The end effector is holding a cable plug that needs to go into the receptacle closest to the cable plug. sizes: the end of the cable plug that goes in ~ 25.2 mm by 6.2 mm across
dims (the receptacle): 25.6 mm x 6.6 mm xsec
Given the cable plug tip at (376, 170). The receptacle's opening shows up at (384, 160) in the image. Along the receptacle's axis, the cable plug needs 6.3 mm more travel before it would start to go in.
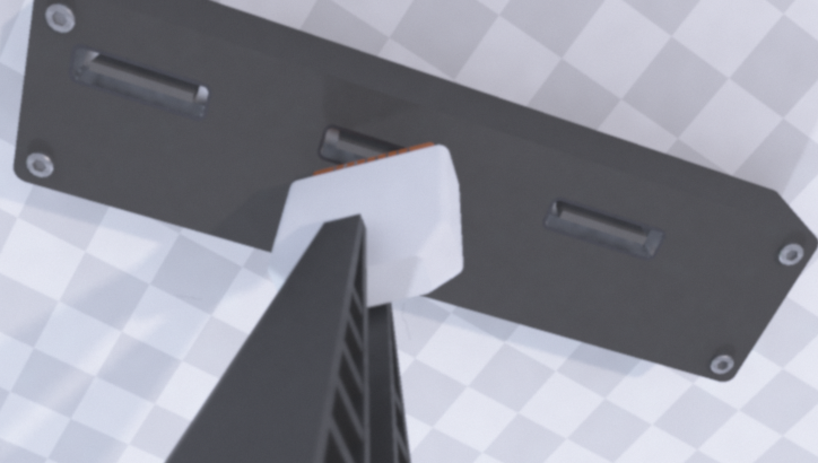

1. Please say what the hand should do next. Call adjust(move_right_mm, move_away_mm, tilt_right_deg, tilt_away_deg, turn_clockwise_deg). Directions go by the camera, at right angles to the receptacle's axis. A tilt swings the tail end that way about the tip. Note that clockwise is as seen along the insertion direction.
adjust(1.4, 0.4, 1, -4, 35)
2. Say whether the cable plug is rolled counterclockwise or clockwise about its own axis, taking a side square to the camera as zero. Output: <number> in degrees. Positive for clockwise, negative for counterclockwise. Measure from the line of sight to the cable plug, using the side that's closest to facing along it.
-23.6
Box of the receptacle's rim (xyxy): [319, 126, 448, 192]
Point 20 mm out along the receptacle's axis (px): (381, 201)
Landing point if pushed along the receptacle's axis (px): (377, 157)
